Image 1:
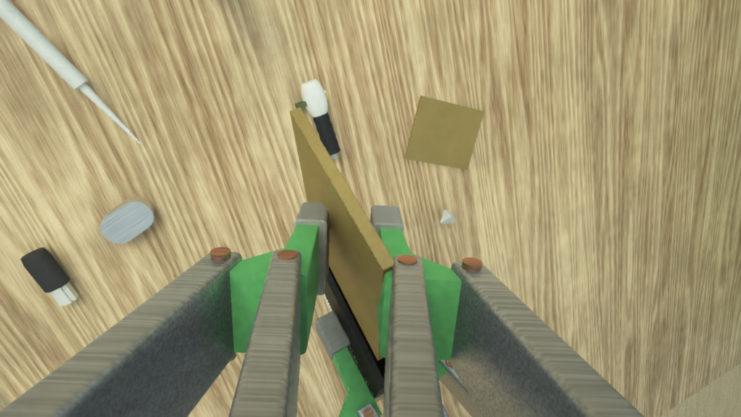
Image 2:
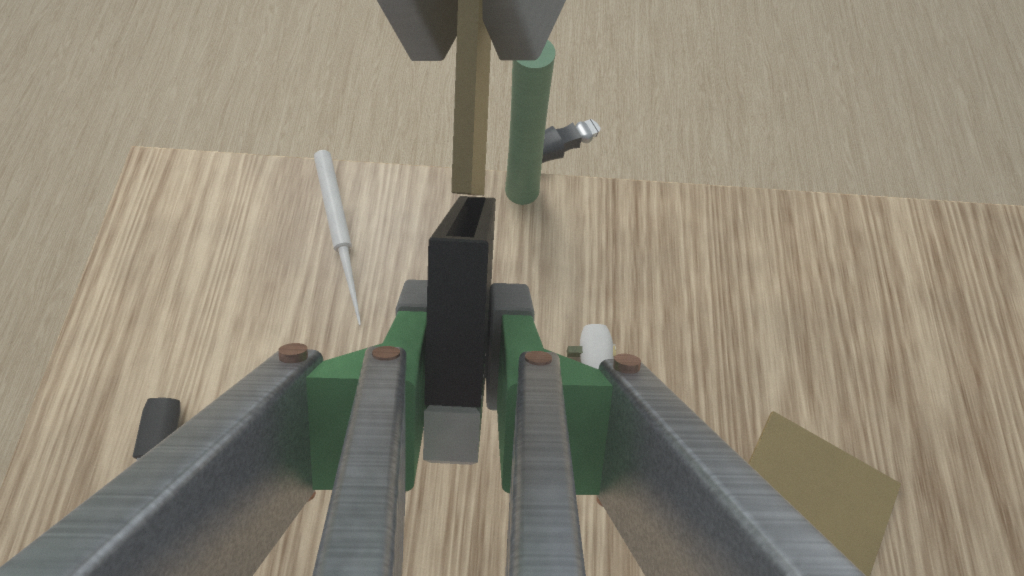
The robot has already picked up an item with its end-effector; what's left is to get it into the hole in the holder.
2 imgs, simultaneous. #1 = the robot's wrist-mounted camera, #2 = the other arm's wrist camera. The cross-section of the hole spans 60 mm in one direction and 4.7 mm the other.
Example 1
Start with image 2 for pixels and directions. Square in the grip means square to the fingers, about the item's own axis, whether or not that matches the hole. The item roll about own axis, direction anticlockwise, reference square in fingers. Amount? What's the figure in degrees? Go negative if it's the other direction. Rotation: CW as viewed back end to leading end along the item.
+28

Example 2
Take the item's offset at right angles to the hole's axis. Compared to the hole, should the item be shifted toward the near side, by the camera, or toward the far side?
Toward the near side, 4.9 mm.

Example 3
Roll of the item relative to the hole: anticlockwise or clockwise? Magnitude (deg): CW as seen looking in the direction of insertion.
0°

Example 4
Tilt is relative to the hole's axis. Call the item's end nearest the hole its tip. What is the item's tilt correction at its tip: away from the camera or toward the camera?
The tip needs 6° away from the camera.

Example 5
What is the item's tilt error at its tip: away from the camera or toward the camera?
The tip is off by 6° toward the camera.

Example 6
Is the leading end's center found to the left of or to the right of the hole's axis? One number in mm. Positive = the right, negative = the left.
+0.1
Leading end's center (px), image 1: [347, 291]
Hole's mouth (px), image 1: [352, 304]
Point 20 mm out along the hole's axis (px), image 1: [354, 287]
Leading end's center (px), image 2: [471, 194]
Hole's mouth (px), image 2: [470, 212]
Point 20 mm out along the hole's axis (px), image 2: [474, 116]
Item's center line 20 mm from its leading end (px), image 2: [475, 101]
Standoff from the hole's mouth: 3.4 mm
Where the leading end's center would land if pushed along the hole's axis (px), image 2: [470, 209]
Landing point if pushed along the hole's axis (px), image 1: [347, 294]
